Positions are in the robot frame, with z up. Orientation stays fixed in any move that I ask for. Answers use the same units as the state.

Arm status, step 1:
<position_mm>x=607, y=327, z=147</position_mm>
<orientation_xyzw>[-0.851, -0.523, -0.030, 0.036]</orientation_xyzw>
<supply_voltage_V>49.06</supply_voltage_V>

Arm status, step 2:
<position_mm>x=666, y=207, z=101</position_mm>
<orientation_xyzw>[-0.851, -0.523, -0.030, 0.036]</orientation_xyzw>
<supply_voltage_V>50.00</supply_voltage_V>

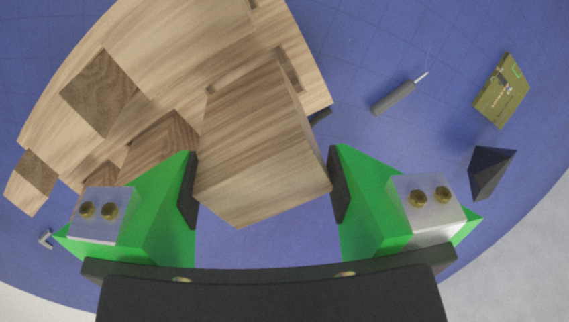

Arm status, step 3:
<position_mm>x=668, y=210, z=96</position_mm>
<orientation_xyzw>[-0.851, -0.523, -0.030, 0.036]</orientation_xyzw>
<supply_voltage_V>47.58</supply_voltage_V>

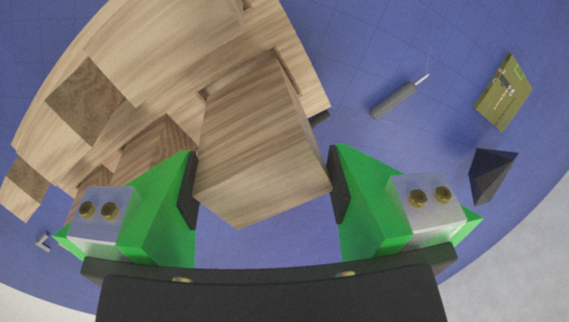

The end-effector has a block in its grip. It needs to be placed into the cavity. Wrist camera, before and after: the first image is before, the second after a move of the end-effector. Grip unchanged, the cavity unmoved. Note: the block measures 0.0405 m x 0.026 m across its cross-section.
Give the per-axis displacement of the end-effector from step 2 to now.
x=2, y=3, z=-5

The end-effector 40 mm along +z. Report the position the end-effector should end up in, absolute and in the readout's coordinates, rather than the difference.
x=668, y=210, z=136
